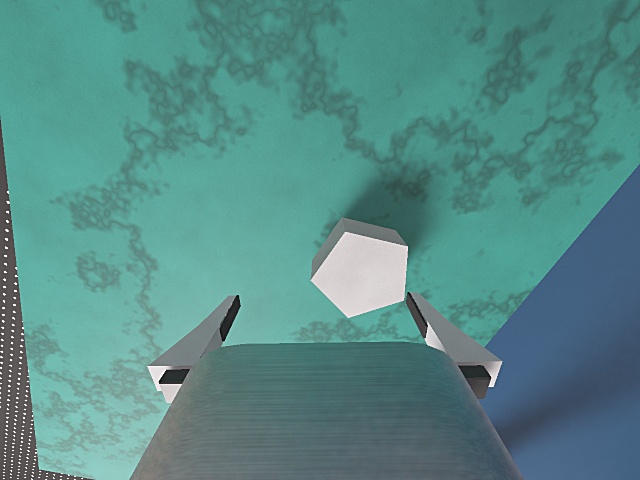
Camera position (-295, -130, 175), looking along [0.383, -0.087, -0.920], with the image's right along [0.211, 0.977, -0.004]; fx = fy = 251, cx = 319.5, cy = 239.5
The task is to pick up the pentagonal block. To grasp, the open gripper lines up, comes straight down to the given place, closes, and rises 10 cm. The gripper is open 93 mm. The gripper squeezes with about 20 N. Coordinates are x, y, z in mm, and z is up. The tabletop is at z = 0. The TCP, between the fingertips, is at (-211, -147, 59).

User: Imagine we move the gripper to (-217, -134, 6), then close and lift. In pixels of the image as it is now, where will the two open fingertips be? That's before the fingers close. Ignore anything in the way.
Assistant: (275, 247) and (401, 245)

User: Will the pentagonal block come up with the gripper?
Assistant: Yes
